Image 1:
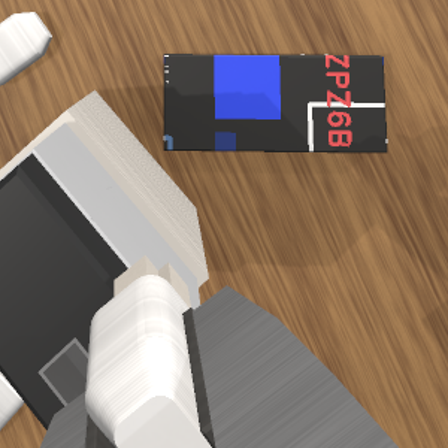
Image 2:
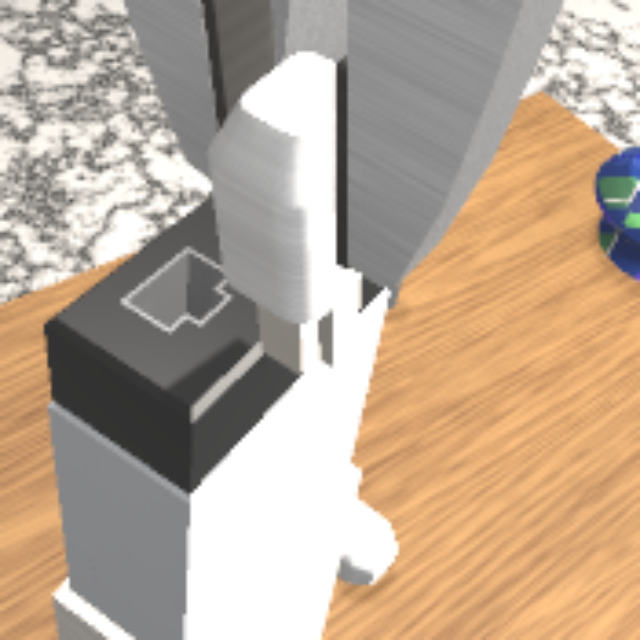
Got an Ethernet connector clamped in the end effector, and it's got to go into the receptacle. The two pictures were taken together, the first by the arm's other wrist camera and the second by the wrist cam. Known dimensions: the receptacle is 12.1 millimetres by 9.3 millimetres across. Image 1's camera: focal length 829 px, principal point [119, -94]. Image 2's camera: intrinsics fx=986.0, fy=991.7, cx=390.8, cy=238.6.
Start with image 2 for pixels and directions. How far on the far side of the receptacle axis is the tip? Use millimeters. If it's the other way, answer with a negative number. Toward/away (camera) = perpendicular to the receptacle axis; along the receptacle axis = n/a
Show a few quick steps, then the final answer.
Image 2: tip at [311, 334], receptacle at [179, 288]
Image 1: tip at [151, 294], receptacle at [82, 387]
Let g be the gap along the axis, d the offset away from image 2's camera, and s the offset to the right in image 2
s ≈ 17.4 mm
In image 2 it looks -5.6 mm out along the axis: 0.68 g + 0.73 d - 0.07 s = -5.6
In image 1 it looks 7.5 mm across the axis (right is positive): -1.0 d = 7.5
Solving: g = 1.6 mm, d = -7.5 mm
=> -7.5
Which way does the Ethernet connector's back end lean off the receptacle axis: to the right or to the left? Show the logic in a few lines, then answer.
Tip at [311, 334]
30 mm back along its center line: [304, 163]
If it were straight, that would be at [340, 149]
The difference has a component of 36.1 px to the left
At about 9.48 px/mm, that's 36.1 / 9.48 = 3.8 mm
Its back end leans asin(3.8 / 30) = 7° that way, so its tip points to the right
=> left
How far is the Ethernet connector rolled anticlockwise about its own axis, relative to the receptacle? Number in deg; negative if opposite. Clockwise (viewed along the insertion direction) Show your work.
Across its tip, its midline runs from [284, 317] to [338, 351]
Matched to the receptacle, that would run from [283, 319] to [339, 350]
So it's rolled about 3° clockwise
=> -3
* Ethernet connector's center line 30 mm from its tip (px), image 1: [160, 399]
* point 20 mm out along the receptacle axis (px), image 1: [68, 446]
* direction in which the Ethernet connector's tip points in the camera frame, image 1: [0.00, 0.02, 1.00]
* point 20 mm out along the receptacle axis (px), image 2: [181, 171]
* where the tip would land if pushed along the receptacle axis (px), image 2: [310, 341]
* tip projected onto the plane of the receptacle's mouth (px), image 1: [152, 291]
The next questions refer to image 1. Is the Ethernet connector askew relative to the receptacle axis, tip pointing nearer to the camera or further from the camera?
nearer
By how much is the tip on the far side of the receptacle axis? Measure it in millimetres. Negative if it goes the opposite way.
-16.7
